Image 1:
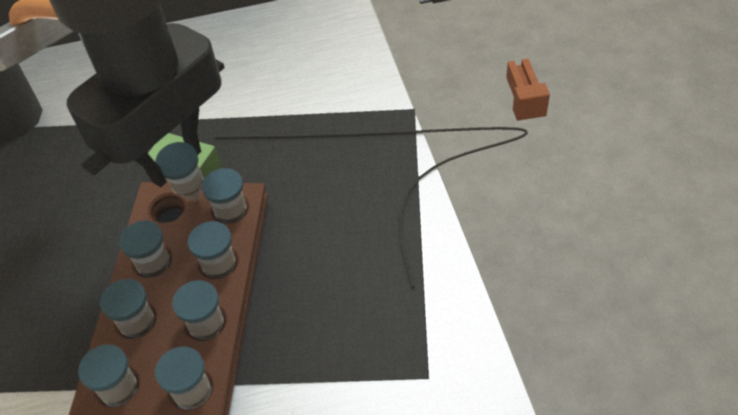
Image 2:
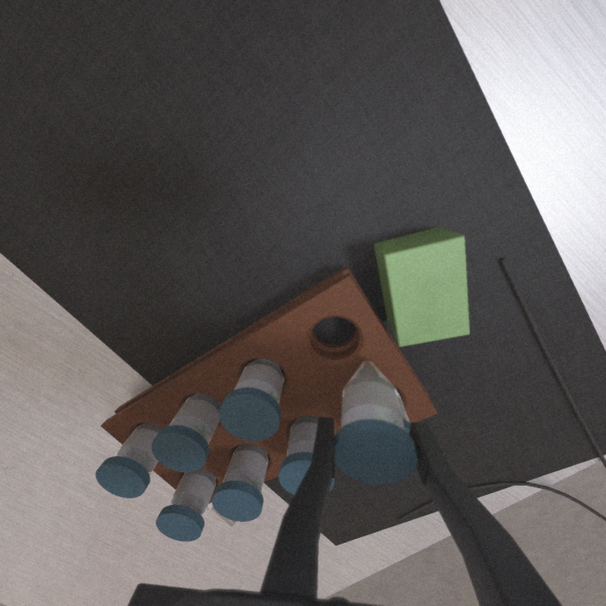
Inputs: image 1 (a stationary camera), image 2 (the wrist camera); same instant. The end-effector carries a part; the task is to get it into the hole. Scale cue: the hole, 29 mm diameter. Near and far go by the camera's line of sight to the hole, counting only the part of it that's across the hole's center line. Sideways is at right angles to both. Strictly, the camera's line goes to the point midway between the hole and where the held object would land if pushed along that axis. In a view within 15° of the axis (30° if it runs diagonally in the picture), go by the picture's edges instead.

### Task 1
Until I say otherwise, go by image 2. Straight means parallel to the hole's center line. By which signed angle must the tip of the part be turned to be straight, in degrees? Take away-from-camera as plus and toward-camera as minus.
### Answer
+3°
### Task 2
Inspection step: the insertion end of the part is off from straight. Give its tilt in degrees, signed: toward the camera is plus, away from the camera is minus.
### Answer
3°
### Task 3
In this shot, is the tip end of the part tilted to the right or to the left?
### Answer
It's tilted to the right.
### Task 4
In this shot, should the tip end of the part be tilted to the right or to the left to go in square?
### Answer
It should be tilted to the left.
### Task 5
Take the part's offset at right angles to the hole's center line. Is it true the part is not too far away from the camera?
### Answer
No
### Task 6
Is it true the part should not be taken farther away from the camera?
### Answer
Yes
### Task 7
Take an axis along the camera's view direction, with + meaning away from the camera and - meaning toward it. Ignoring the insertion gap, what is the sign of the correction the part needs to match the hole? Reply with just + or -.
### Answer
-
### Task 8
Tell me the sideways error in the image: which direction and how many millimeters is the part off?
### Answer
Right, 17 mm
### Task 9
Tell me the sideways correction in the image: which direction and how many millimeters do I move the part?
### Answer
Left, 17 mm
